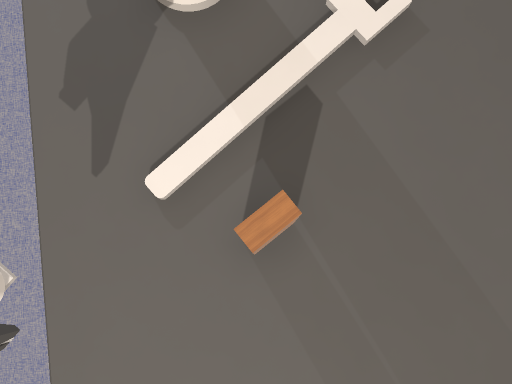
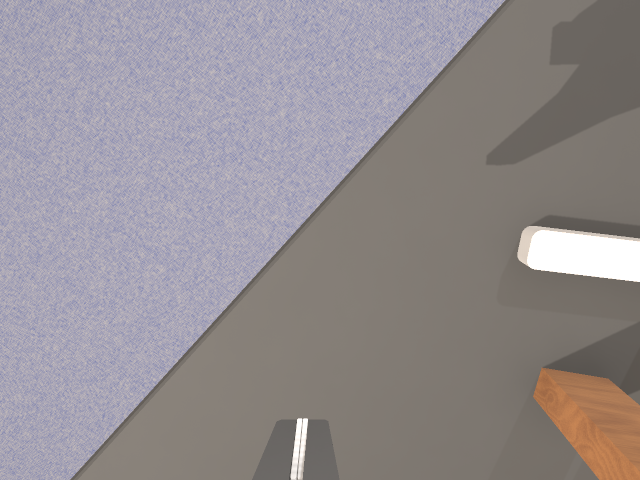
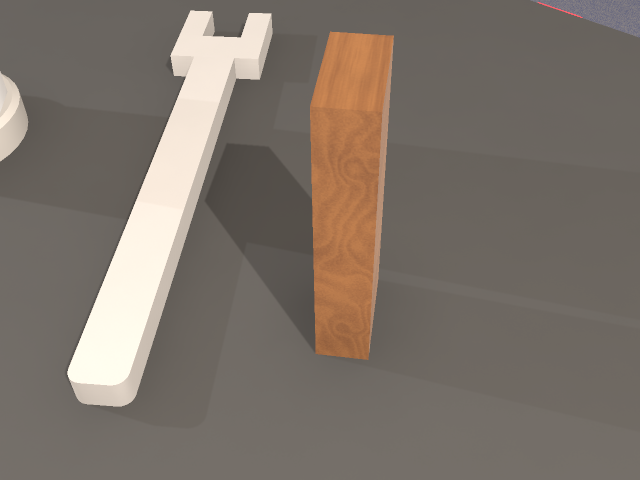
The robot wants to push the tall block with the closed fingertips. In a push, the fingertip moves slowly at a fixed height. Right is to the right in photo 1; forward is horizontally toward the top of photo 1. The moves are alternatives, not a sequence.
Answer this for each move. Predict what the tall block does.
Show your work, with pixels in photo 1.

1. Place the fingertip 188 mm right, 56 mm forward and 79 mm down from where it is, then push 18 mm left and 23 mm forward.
Center of mass: (267, 225)
Path: (290, 253) to (266, 224)
The push is 76 mm up, and the edge of the base is 11 mm past the center of mass.
Tipping takes table friction over about 0.1, and most tables have more.
Answer: It starts to tip over.

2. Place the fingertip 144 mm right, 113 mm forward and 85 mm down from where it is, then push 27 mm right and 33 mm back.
Center of mass: (267, 225)
Path: (235, 182) to (267, 223)
The push is 69 mm up, and the edge of the base is 11 mm past the center of mass.
Tipping takes table friction over about 0.2, and most tables have more.
Answer: It starts to tip over.
